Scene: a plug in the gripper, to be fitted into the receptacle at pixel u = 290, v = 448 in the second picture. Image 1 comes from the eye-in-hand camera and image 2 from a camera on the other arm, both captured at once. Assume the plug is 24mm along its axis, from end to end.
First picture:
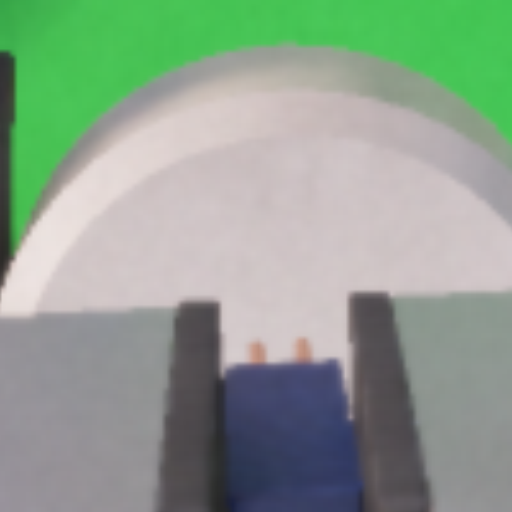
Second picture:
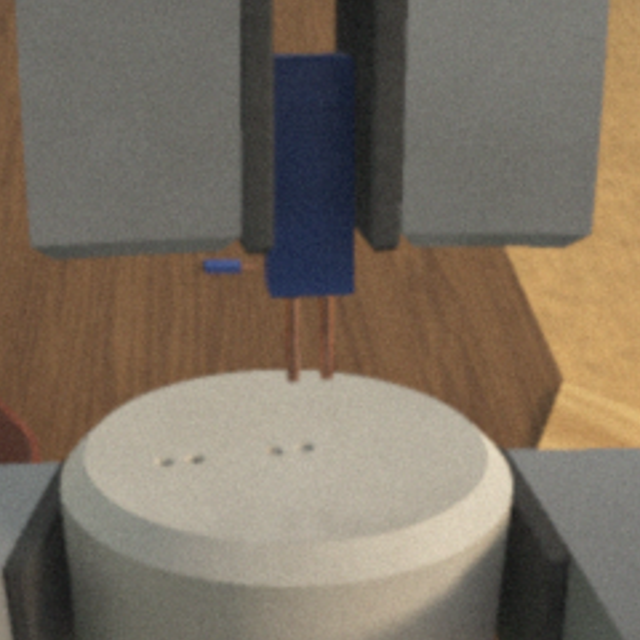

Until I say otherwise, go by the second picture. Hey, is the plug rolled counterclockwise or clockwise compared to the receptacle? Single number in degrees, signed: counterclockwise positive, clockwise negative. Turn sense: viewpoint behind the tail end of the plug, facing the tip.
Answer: -7

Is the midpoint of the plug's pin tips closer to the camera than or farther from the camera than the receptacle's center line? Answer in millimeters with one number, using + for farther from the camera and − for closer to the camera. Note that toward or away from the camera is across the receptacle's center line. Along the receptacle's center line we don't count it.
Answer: -5.4

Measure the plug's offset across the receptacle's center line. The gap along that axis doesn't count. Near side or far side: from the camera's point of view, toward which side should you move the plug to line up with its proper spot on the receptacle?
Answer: Far side

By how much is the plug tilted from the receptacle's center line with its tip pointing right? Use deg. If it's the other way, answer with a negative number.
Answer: +1

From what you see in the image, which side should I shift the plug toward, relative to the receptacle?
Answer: The left

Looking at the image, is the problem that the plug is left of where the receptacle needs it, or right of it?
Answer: It's right of it.
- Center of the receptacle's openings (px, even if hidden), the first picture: (293, 387)
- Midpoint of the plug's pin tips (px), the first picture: (279, 347)
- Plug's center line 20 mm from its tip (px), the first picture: (294, 489)
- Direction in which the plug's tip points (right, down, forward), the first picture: [-0.02, -0.36, 0.93]
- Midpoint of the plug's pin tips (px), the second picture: (309, 379)
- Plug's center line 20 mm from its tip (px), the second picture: (306, 114)
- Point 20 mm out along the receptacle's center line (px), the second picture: (291, 212)
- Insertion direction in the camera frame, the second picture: [0.00, 0.87, 0.49]
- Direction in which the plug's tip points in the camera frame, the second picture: [0.02, 0.87, 0.50]
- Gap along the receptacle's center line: 8.4 mm
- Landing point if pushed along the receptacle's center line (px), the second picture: (308, 478)
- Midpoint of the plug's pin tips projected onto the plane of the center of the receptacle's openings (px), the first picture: (277, 300)
